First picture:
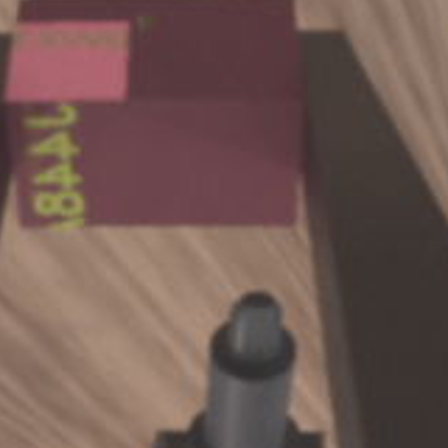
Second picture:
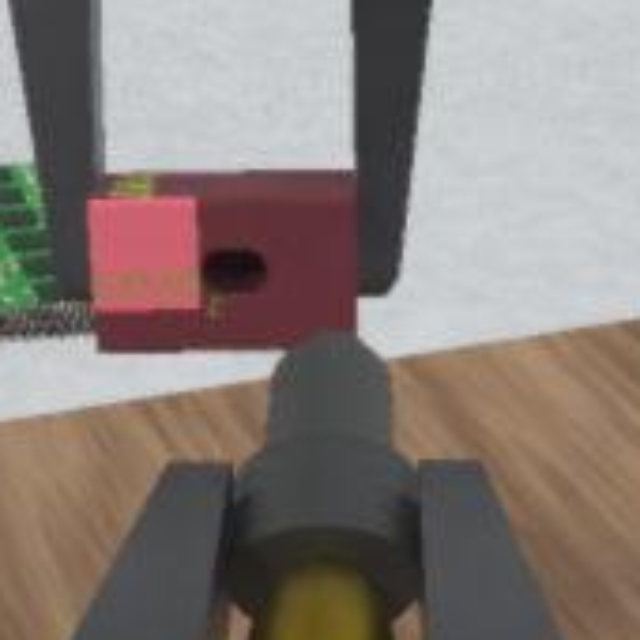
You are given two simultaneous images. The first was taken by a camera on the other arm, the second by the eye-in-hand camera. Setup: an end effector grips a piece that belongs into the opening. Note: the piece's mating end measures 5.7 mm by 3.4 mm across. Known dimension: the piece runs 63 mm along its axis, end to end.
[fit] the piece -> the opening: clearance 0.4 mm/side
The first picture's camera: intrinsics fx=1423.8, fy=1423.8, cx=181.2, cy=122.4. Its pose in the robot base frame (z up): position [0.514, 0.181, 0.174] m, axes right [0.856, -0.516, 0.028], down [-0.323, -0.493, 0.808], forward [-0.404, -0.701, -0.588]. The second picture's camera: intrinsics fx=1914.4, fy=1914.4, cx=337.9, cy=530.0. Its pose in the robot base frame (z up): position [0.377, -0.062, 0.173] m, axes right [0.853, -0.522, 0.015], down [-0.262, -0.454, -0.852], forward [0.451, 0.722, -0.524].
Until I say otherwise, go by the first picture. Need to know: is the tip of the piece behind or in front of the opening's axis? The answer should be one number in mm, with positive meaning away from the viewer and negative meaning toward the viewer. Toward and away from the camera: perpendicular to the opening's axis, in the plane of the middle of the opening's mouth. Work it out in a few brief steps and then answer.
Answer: The first picture: tip at [258, 299], opening at [168, 177]
The second picture: tip at [333, 341], opening at [233, 273]
Let g be the gap along the axis, d the offset away from the first picture's camera, and s the offset to the right in the first picture
s ≈ 9.1 mm
In the first picture it looks 13.1 mm out along the axis: 0.72 g - 0.7 d + 0.03 s = 13.1
In the second picture it looks 4.1 mm out along the axis: 0.21 g + 0.95 d - 0.23 s = 4.1
Solving: g = 19.9 mm, d = 2.1 mm
Final answer: 2.1
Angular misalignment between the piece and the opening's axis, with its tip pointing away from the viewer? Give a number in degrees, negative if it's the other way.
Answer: -7
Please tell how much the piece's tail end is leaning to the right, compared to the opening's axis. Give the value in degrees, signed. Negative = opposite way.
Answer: -2
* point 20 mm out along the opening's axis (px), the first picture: [171, 314]
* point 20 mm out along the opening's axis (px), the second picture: [224, 322]
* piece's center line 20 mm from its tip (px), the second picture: [329, 438]
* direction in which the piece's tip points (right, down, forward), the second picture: [0.01, -0.46, 0.89]
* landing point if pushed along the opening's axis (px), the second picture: [330, 290]
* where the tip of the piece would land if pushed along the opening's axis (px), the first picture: [263, 163]
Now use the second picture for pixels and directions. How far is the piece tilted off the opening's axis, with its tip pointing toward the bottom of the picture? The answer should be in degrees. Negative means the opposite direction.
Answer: -7
